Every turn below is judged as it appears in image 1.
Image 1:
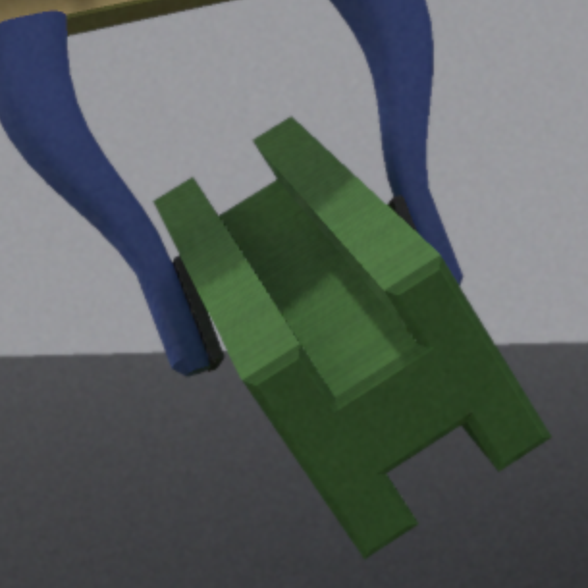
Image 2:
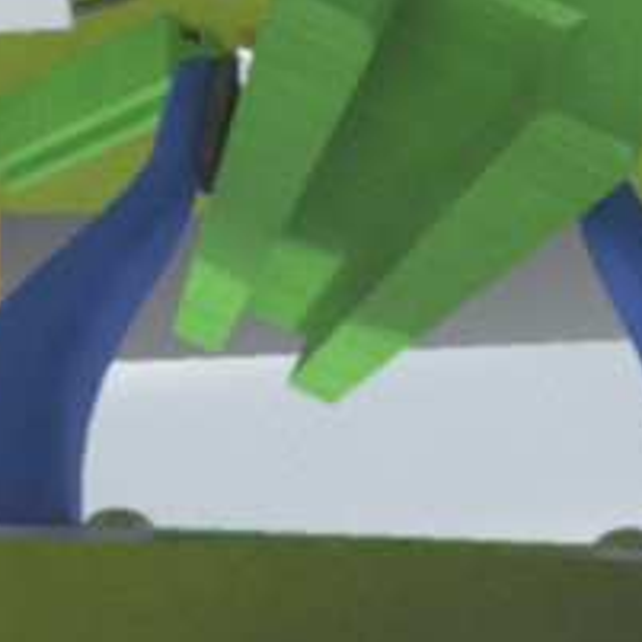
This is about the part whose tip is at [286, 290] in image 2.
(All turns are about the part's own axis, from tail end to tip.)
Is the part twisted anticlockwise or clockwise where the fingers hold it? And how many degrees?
20° anticlockwise
